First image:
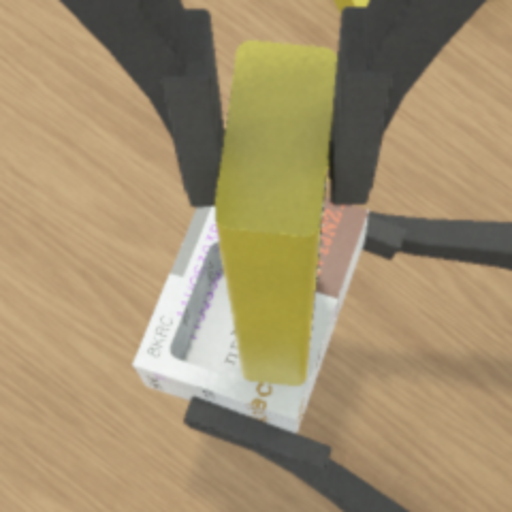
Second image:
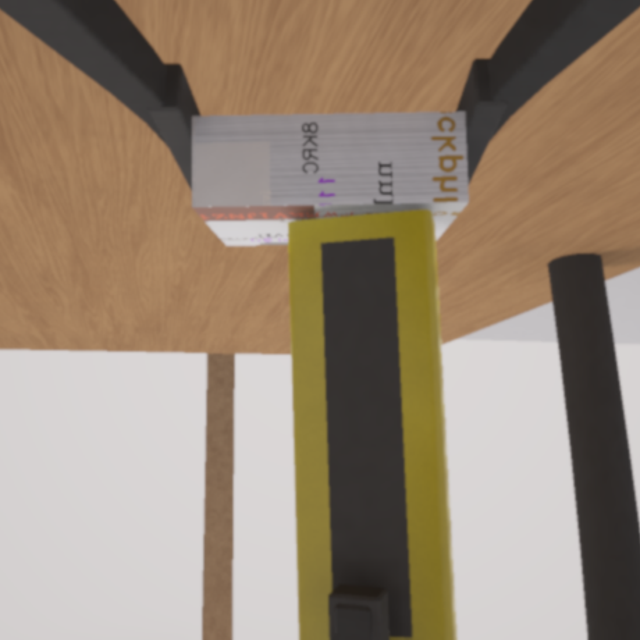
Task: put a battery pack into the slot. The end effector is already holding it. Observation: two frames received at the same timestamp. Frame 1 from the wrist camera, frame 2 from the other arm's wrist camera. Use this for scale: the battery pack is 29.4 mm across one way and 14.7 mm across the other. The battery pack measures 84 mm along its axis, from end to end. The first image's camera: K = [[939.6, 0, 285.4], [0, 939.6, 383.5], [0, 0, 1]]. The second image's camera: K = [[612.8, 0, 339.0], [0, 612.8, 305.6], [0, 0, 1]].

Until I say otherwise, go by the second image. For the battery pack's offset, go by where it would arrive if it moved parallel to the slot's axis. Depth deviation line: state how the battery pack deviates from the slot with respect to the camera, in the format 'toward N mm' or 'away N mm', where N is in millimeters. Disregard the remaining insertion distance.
toward 14.1 mm
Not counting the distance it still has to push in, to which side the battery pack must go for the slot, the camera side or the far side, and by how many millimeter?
To the far side, 14.1 mm.
